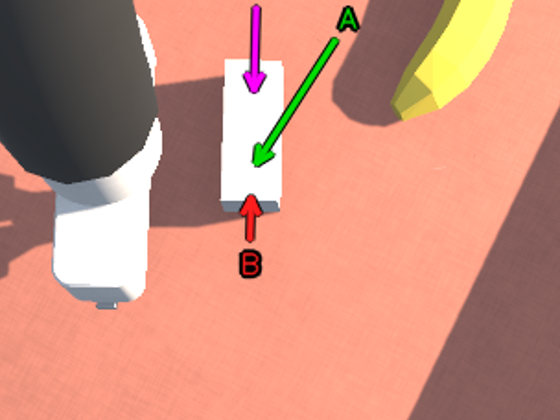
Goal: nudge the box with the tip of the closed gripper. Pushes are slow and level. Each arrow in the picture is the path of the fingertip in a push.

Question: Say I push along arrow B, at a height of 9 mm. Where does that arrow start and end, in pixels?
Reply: From (250, 238) to (251, 198)

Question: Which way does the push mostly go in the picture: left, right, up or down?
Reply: up

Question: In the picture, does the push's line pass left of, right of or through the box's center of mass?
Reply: Through it

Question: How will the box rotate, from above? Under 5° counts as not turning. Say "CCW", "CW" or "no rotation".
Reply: no rotation
